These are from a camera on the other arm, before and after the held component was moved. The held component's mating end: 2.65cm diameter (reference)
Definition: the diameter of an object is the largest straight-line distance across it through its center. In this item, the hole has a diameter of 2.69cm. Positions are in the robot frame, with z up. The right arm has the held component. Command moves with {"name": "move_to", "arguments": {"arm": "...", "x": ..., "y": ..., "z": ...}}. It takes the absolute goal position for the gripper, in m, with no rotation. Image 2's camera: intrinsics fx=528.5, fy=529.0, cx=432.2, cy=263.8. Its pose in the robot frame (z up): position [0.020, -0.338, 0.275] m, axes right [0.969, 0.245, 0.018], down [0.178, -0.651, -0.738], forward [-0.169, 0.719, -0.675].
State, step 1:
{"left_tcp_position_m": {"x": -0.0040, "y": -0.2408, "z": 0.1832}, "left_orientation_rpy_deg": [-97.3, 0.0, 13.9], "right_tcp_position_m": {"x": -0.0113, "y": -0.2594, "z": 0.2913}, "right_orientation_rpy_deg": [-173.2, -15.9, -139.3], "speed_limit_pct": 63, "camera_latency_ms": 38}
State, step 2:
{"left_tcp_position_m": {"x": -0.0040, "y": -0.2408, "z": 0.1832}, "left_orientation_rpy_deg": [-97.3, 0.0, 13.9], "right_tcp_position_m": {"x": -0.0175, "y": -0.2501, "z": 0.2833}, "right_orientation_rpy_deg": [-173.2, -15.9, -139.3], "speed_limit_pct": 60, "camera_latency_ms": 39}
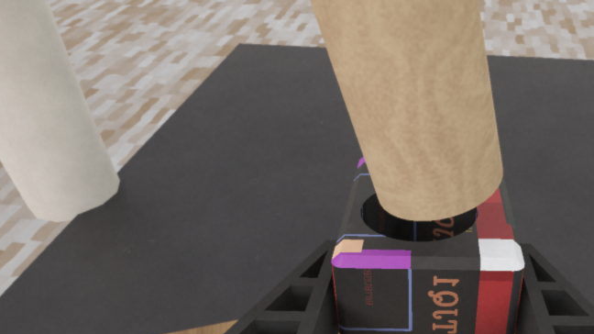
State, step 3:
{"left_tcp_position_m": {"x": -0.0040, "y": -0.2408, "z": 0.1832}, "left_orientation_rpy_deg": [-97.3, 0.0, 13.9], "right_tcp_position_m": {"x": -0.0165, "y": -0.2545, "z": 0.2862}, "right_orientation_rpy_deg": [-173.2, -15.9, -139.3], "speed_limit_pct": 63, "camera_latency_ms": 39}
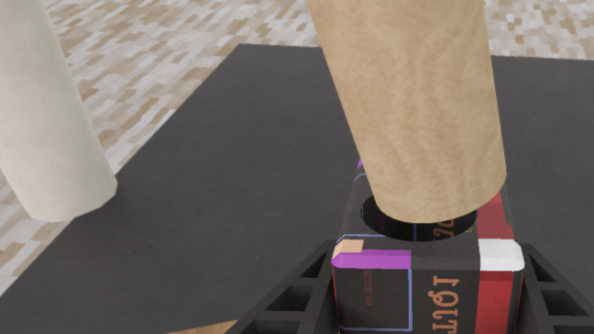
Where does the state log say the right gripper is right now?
{"x": -0.0165, "y": -0.2545, "z": 0.2862}
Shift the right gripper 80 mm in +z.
{"name": "move_to", "arguments": {"arm": "right", "x": -0.0165, "y": -0.2545, "z": 0.3662}}
